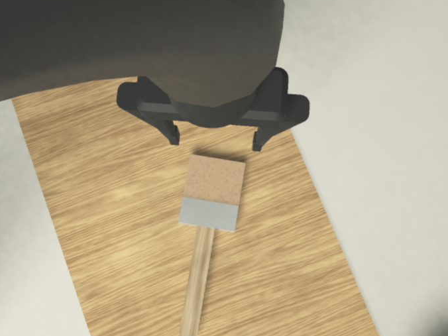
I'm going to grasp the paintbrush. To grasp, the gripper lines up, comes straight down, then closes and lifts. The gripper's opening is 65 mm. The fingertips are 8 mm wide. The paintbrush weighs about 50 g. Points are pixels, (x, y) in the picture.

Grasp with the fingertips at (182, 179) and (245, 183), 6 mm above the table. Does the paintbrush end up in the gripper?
Yes
